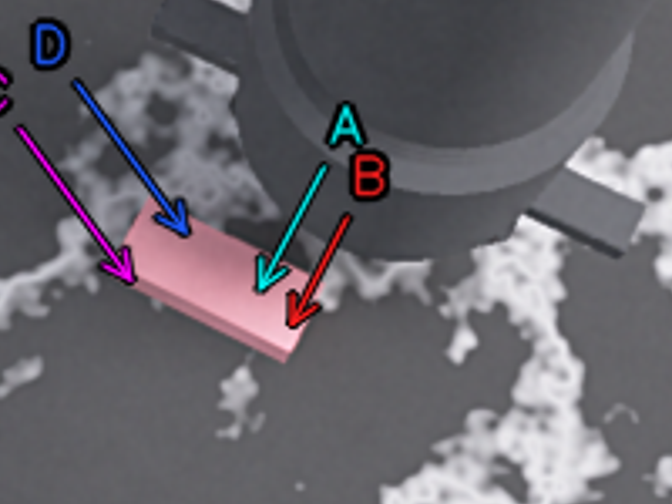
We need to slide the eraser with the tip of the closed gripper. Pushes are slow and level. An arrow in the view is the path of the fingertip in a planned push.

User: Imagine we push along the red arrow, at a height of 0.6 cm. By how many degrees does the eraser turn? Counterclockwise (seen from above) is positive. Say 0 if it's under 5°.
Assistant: -33
